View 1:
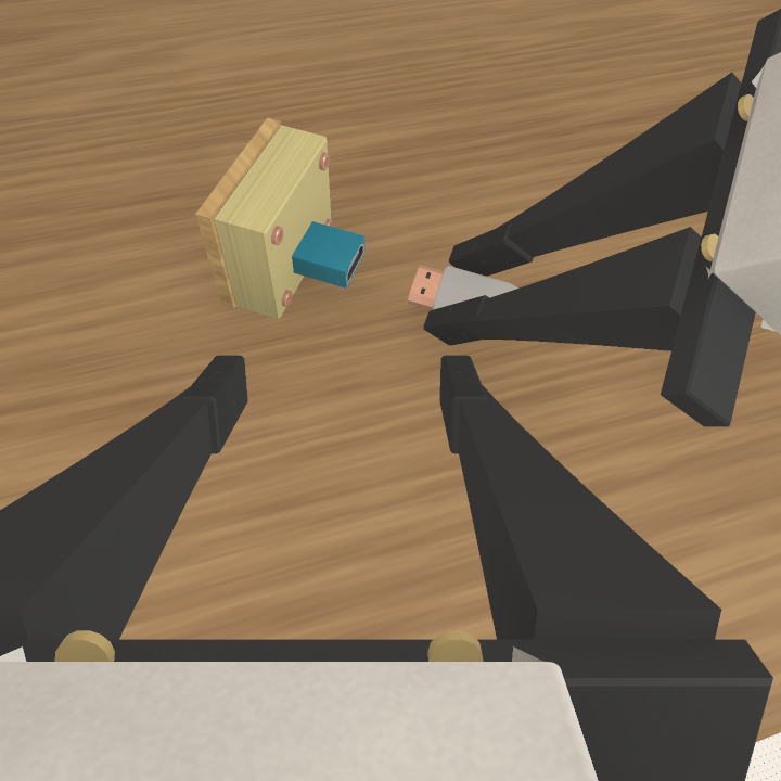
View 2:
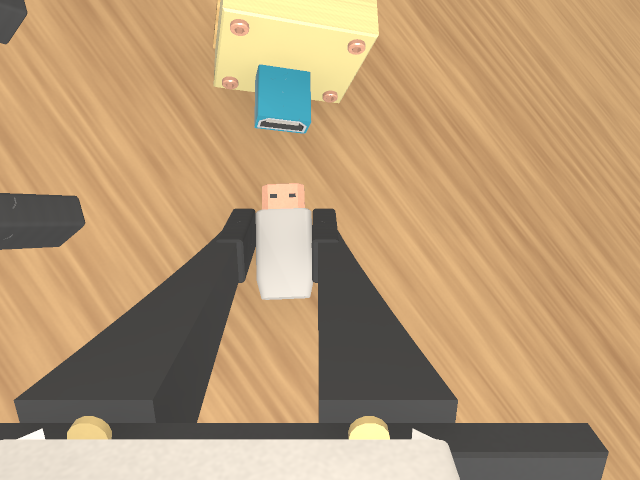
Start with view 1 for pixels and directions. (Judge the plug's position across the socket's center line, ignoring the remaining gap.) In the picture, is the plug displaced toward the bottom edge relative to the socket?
Yes
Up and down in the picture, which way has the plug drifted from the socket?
Down
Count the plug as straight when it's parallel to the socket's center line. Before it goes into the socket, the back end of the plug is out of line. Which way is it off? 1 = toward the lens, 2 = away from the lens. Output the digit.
2
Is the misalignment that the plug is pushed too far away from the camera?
Yes
